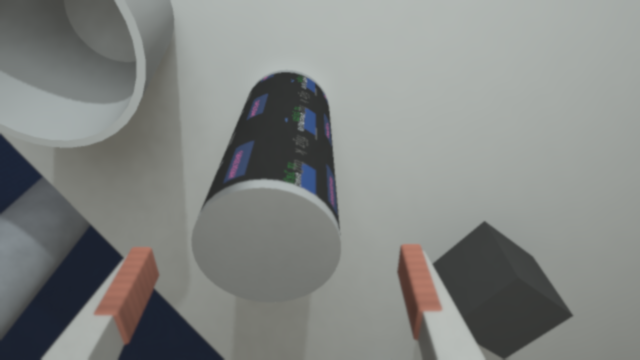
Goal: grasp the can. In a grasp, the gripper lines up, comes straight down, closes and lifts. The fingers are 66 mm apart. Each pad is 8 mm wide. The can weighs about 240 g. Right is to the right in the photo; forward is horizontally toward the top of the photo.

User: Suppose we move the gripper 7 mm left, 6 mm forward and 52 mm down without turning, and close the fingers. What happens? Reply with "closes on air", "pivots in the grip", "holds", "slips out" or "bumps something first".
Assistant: slips out
